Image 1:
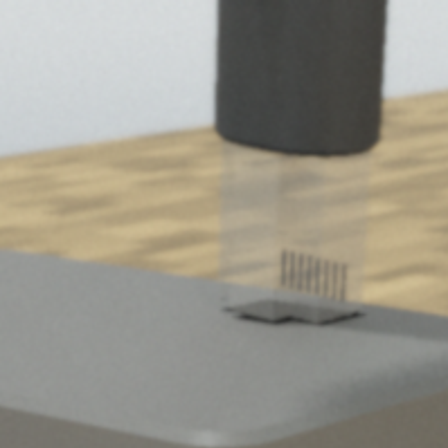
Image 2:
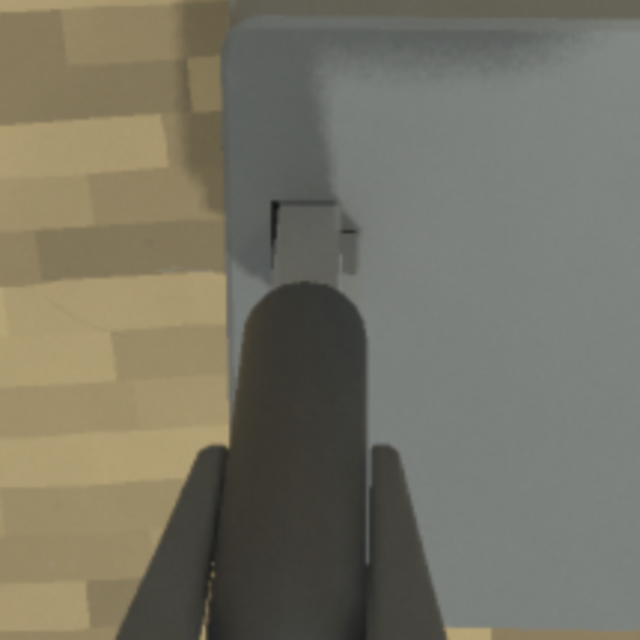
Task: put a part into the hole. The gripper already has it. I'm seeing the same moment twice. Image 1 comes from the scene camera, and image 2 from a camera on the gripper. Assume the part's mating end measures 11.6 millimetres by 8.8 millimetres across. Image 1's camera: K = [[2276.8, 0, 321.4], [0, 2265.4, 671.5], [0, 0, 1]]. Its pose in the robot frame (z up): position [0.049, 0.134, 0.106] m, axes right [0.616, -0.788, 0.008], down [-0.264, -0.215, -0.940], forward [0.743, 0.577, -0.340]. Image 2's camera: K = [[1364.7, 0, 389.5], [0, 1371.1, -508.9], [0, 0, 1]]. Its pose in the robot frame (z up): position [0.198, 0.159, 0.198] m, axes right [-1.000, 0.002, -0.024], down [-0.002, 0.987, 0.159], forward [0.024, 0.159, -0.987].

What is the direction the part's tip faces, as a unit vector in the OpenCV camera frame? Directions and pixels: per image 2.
[-0.02, -0.08, 1.00]
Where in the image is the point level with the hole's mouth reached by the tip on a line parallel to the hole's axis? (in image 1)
[289, 313]
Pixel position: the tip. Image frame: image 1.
[289, 305]
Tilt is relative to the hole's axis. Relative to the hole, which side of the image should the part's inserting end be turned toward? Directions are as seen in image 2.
Right
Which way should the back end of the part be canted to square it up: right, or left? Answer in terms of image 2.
It should be canted left.
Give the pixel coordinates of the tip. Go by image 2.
[310, 255]
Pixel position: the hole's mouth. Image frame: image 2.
[303, 251]
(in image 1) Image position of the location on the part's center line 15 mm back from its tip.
[296, 140]
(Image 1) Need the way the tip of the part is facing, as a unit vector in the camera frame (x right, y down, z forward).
[-0.05, 0.91, 0.42]
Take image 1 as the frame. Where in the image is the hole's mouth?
[294, 312]
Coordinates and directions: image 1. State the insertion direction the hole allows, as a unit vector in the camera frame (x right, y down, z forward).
[-0.01, 0.94, 0.34]
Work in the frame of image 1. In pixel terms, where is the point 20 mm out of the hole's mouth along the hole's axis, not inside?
[295, 88]
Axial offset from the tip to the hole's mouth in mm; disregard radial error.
0.7 mm
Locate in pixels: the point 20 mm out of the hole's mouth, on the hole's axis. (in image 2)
[285, 403]
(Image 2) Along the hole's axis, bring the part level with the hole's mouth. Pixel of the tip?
[311, 250]
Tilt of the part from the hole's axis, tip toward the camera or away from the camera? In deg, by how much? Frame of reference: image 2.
5° away
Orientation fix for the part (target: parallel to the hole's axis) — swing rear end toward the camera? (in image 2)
No
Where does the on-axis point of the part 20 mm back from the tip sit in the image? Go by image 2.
[302, 392]
